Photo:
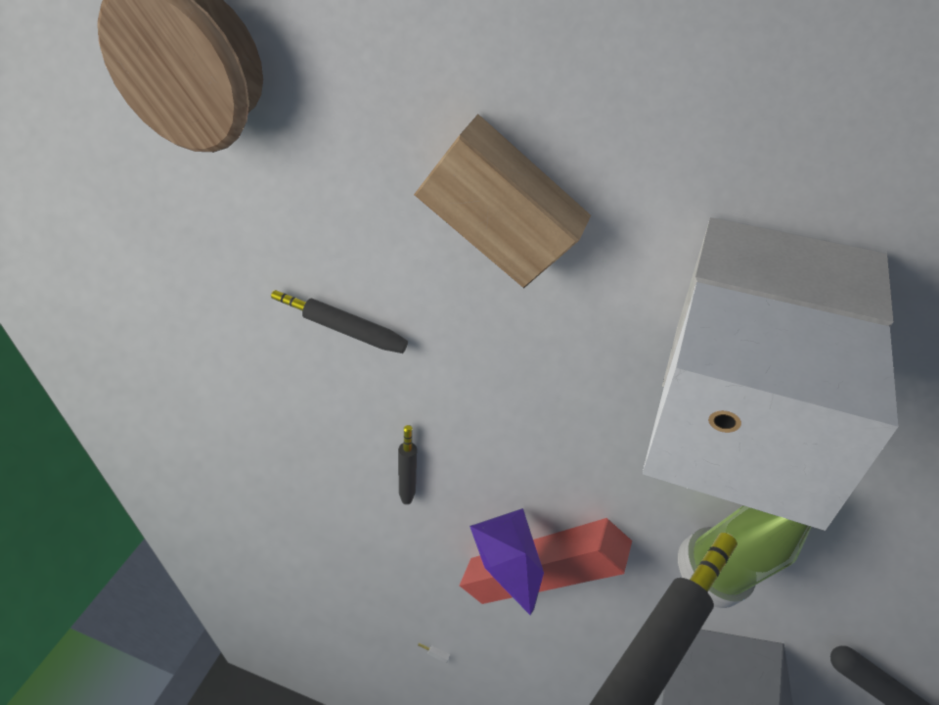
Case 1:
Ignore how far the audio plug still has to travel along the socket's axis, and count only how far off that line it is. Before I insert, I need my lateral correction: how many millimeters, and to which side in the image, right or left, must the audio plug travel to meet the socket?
4 mm, left
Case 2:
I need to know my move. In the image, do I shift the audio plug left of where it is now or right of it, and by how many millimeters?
Left of it, 4 mm
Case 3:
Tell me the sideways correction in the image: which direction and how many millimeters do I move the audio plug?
Left, 4 mm
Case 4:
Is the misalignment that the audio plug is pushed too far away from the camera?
Yes
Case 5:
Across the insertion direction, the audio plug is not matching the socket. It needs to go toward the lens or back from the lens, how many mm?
Toward the lens, 10 mm.
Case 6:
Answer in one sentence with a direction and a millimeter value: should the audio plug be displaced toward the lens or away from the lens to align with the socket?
It should be displaced 10 mm toward the lens.
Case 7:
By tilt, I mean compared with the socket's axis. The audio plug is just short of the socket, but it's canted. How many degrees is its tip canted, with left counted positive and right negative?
-19°
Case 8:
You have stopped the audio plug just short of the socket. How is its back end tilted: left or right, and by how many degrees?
Left, 19°
